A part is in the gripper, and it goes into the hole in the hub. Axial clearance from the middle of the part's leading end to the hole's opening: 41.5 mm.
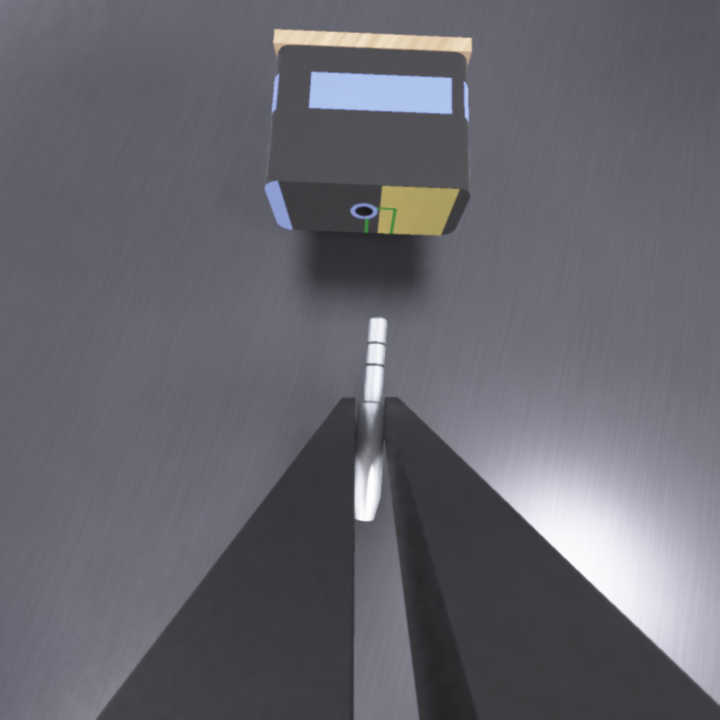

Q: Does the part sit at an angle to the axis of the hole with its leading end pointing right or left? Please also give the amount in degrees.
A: 3° right

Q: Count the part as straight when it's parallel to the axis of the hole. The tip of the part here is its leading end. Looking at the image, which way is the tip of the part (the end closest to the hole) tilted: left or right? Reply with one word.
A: right

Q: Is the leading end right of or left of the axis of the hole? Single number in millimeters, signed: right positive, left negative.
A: 6.3
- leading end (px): (378, 318)
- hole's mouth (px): (364, 211)
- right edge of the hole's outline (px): (373, 211)
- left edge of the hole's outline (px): (354, 211)
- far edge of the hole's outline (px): (364, 216)
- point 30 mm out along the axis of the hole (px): (361, 287)
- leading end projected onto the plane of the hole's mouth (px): (381, 210)
